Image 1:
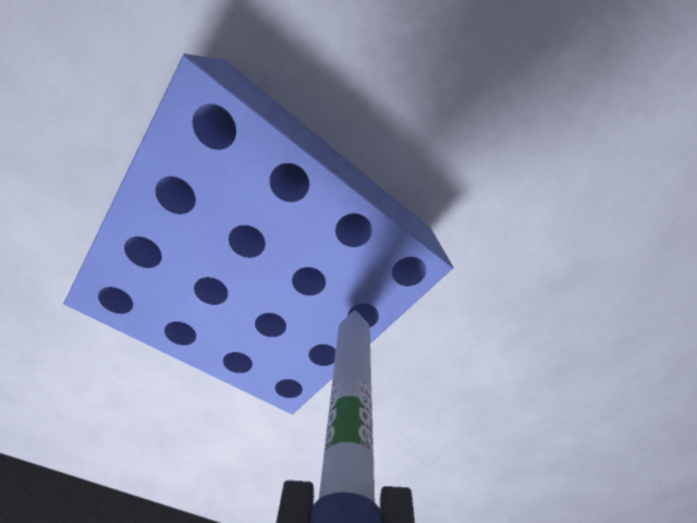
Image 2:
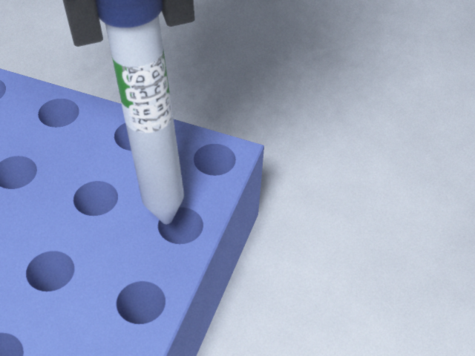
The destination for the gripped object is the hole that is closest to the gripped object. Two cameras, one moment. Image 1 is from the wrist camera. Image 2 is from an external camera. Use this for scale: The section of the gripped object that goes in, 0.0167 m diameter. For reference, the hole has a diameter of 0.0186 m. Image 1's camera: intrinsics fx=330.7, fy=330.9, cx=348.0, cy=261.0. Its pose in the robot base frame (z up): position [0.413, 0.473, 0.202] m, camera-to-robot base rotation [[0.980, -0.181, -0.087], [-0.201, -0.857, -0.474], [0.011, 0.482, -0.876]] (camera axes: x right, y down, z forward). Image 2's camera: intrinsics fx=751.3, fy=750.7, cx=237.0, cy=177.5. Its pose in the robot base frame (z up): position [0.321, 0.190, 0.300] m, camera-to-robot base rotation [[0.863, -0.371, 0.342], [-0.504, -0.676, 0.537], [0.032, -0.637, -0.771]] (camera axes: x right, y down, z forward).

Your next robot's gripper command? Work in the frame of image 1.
Tilt the gripped object's back end 3° right and 4° farther from the camera, pivoting on its tip. Shift the gripped object 4.7 mm right and 3.4 mm farther from the camera. Then guide it straight in.
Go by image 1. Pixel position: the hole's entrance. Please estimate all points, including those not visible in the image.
[363, 316]
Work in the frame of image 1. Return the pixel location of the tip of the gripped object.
[354, 314]
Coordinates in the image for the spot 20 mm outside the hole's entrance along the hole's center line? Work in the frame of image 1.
[365, 340]
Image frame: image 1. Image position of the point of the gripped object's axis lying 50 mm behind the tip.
[351, 379]
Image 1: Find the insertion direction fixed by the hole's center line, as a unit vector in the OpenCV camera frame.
[-0.01, -0.48, 0.88]
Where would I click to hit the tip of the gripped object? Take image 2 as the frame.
[166, 220]
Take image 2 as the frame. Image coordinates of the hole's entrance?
[180, 225]
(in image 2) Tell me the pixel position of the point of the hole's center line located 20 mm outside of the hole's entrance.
[179, 195]
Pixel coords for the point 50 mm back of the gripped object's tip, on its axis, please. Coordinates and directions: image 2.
[151, 131]
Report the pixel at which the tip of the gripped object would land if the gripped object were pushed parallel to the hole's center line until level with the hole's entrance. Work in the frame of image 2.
[167, 222]
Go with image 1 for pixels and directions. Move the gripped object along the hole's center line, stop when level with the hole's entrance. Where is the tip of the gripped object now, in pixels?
[354, 312]
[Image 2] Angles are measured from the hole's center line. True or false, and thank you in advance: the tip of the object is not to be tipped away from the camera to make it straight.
False
